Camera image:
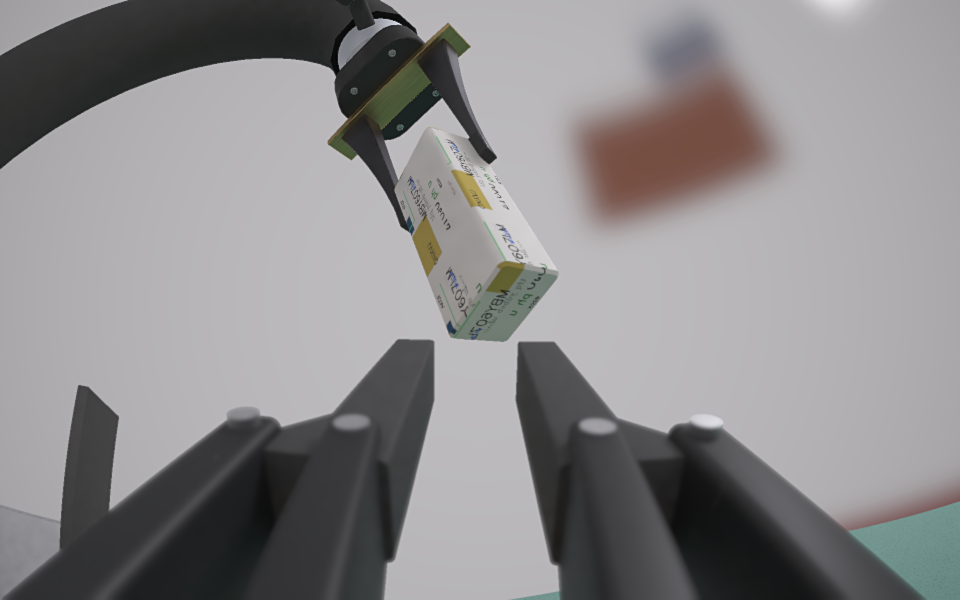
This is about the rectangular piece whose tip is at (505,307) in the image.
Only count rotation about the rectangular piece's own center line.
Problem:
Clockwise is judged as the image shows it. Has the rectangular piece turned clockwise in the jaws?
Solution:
no
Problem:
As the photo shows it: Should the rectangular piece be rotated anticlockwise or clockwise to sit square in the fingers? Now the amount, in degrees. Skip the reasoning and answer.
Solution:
clockwise, 21°
